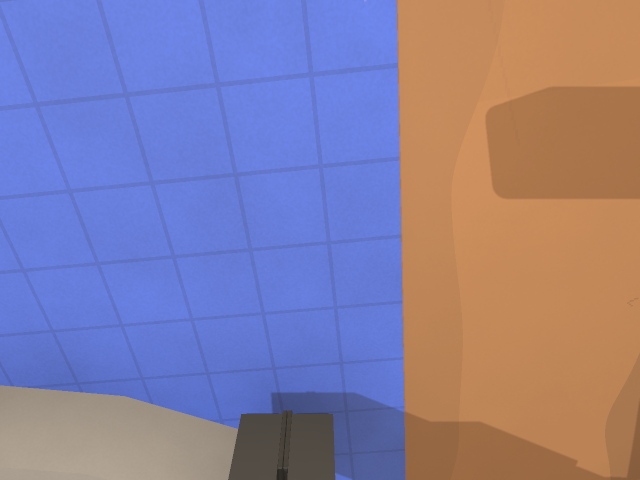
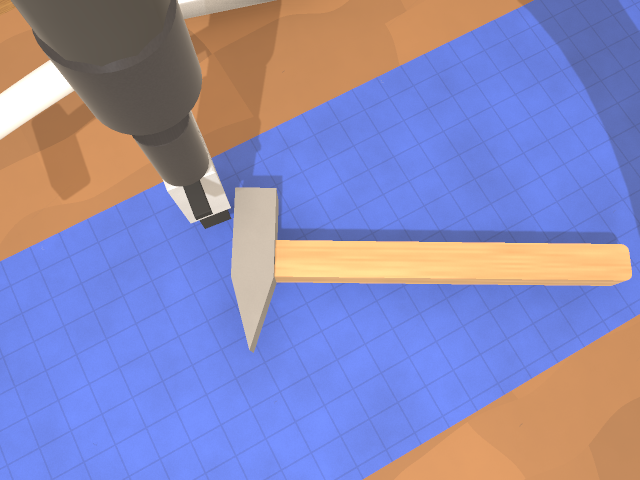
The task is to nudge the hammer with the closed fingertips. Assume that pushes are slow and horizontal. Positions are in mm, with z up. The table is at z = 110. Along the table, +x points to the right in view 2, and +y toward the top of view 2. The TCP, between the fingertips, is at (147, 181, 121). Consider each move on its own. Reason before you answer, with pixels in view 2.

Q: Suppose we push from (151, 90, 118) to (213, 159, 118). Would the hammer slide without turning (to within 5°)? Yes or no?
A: Center of mass: (280, 255)
Path: (212, 335) to (303, 238)
Looking along the push, its line passes 2 mm right of the center of mass.
The fingertip meets that side 32° from head-on, so it slides along it, and the force ends up right of the center of mass.
That turns it counterclockwise.
Answer: No

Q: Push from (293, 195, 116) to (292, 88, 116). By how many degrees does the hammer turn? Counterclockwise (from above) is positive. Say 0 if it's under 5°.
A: Center of mass: (280, 255)
Path: (412, 191) to (417, 339)
Looking along the push, its line passes 95 mm left of the center of mass.
Pushing on the left turns it clockwise.
Answer: -38

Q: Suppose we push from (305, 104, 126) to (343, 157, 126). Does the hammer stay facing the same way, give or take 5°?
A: Center of mass: (280, 255)
Path: (438, 314) to (488, 238)
Looking along the push, its line passes 112 mm right of the center of mass.
Pushing on the right turns it counterclockwise.
Answer: No.

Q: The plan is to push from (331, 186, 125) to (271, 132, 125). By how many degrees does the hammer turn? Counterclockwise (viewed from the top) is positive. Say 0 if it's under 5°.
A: Center of mass: (280, 255)
Path: (468, 199) to (387, 273)
Looking along the push, its line passes 59 mm left of the center of mass.
Pushing on the left turns it clockwise.
Answer: -23

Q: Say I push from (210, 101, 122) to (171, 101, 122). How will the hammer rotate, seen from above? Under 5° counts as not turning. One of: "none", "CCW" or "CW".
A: Center of mass: (280, 255)
Path: (298, 319) to (240, 318)
Looking along the push, its line passes 44 mm left of the center of mass.
Pushing on the left turns it clockwise.
Answer: CW

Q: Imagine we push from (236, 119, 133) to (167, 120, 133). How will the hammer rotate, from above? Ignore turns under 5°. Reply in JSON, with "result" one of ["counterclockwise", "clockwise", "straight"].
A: Center of mass: (280, 255)
Path: (337, 290) to (233, 289)
Looking along the push, its line passes 25 mm left of the center of mass.
Pushing on the left turns it clockwise.
Answer: {"result": "clockwise"}
